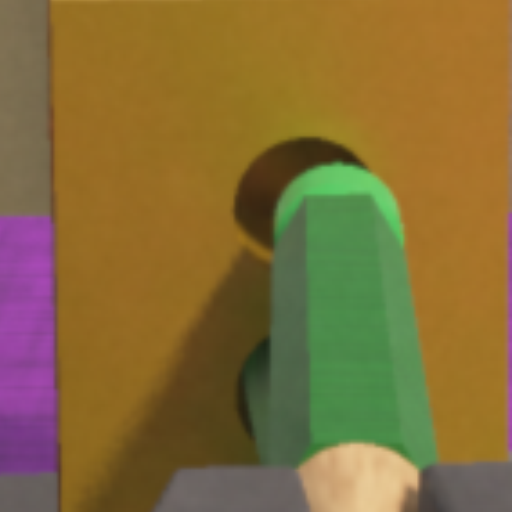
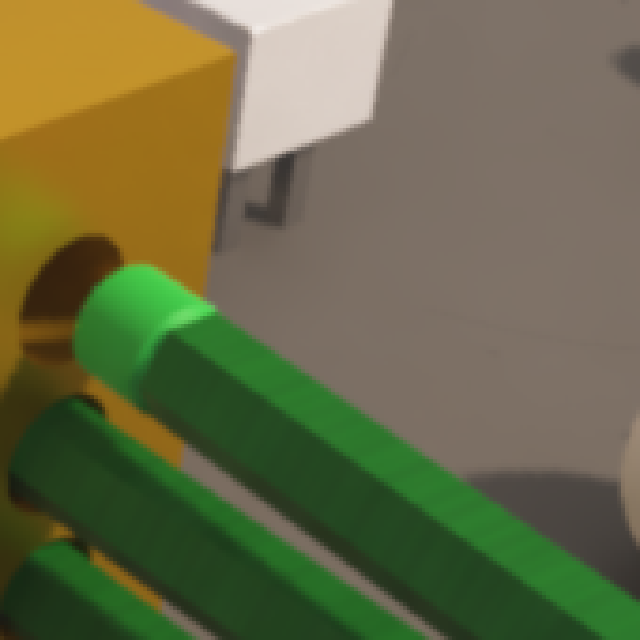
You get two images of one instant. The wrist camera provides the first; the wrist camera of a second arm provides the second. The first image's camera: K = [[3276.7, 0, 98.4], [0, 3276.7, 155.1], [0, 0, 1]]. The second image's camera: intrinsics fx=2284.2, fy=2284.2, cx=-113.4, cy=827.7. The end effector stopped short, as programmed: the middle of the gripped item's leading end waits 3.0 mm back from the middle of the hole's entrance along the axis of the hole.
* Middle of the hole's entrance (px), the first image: (307, 209)
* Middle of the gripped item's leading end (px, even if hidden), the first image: (337, 224)
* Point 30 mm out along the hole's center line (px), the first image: (336, 292)
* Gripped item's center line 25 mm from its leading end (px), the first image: (341, 292)
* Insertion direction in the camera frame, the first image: [-0.01, -0.19, 0.98]
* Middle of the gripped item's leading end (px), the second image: (113, 315)
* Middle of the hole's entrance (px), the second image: (71, 301)
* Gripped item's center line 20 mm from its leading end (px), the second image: (268, 426)
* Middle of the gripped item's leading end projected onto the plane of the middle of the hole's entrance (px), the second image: (90, 300)
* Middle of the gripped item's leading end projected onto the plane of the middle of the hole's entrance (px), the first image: (334, 216)

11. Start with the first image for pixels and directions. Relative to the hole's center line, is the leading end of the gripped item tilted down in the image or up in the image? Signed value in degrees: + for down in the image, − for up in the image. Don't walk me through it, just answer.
0

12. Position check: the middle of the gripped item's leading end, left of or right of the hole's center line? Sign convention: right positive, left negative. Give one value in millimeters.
2

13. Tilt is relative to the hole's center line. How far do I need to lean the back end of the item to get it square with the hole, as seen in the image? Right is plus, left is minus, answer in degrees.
4°

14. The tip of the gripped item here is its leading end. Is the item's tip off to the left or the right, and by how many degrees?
The right, 4°

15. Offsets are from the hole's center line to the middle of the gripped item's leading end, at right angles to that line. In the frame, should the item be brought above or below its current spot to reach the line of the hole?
Above

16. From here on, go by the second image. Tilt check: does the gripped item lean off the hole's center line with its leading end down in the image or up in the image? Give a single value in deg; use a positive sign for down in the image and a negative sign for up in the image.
-2

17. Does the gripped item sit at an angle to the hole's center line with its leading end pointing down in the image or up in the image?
Up
